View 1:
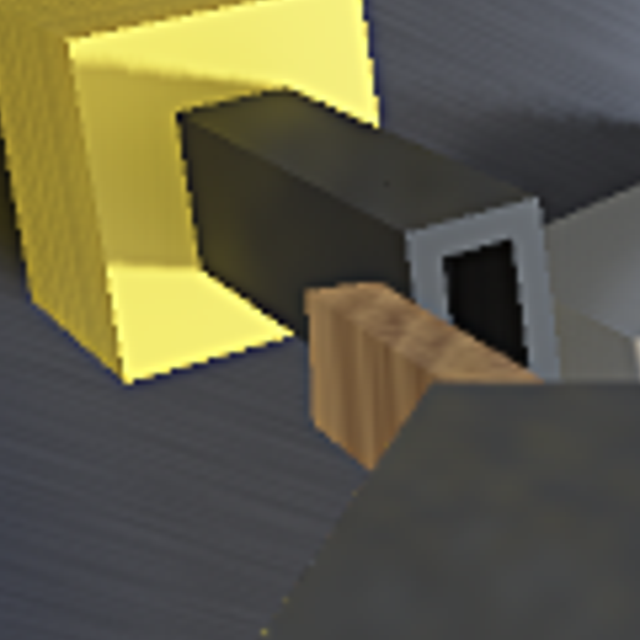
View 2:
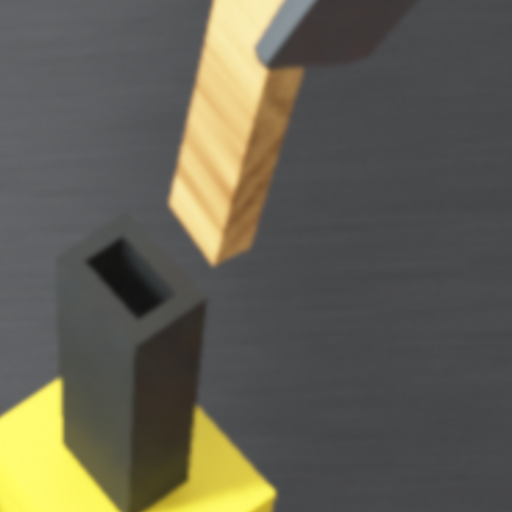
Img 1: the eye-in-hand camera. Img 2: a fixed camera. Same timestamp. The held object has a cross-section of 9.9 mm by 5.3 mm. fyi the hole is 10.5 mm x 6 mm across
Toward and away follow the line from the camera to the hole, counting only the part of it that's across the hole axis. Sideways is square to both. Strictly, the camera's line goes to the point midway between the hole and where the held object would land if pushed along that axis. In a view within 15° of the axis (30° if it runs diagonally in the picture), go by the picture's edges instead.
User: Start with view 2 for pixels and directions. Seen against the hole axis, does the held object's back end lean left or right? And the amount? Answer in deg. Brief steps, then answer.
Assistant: Tip at (209, 228)
30 mm back along its center line: (246, 83)
If it were straight, that would be at (223, 81)
The difference has a component of 23.6 px right
At about 9.26 px/mm, that's 23.6 / 9.26 = 2.5 mm
Its back end leans asin(2.5 / 30) = 5° that way, so its tip points left
So: right, 5 degrees
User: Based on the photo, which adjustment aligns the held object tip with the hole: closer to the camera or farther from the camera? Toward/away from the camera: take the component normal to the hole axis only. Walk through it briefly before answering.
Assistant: View 2: tip at (209, 228), hole at (130, 277)
View 1: tip at (343, 350), hole at (486, 313)
Let g be the gap along the axis, d the offset away from view 2's camera, and s the offset to the right in view 2
s ≈ 9.2 mm
In view 2 it looks 6.4 mm out along the axis: 0.51 g + 0.86 d - 0.03 s = 6.4
In view 1 it looks 7.4 mm across the axis (down is positive): 1.0 d - 0.02 s = 7.4
Solving: g = 0.3 mm, d = 7.6 mm
So: closer
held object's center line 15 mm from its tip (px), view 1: (413, 400)
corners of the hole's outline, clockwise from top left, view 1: (441, 257), (512, 237), (529, 367), (459, 389)
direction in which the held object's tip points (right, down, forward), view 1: [-0.46, -0.09, 0.88]
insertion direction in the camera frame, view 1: [-0.52, -0.13, 0.84]
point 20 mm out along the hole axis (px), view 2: (133, 186)
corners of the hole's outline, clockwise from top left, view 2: (84, 261), (122, 235), (176, 294), (138, 320)
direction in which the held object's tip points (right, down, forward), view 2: [0.01, 0.54, 0.84]
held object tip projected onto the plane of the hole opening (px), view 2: (208, 230)
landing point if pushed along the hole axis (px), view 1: (340, 349)
